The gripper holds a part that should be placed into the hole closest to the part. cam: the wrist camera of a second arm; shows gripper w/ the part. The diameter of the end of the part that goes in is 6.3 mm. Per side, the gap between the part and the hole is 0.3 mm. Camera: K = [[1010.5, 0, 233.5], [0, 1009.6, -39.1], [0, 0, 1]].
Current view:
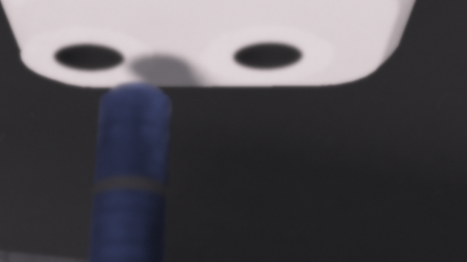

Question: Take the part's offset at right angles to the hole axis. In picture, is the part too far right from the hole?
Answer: Yes
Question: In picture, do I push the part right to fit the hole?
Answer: No
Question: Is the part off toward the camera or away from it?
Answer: toward
